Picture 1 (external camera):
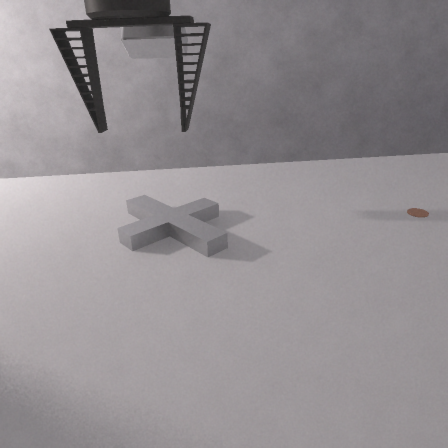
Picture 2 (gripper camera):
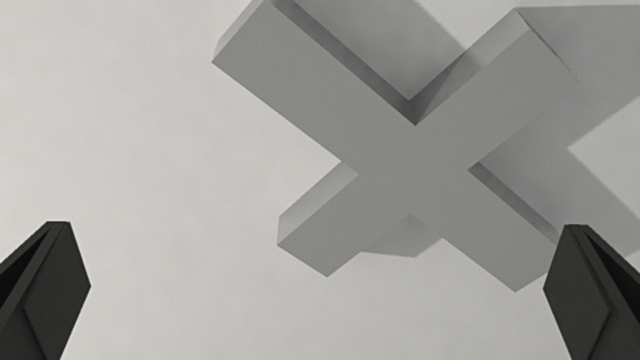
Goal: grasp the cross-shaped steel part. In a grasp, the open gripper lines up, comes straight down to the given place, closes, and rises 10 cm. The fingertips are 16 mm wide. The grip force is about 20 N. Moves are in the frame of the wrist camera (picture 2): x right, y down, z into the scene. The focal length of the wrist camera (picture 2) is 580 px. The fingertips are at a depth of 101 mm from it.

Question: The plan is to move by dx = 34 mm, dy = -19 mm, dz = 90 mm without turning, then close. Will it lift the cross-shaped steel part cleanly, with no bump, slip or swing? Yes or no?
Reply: Yes

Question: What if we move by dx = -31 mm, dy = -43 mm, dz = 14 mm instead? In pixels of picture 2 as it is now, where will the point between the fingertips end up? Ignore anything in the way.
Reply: (161, 31)

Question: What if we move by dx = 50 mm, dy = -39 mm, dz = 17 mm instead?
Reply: (564, 54)

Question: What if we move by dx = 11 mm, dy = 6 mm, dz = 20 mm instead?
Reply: (369, 271)

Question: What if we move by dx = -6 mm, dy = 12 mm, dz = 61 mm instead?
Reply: (297, 268)

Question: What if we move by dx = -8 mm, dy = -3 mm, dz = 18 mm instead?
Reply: (279, 232)

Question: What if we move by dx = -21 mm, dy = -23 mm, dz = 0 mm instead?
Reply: (194, 125)

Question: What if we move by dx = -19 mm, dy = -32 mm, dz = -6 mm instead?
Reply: (201, 66)
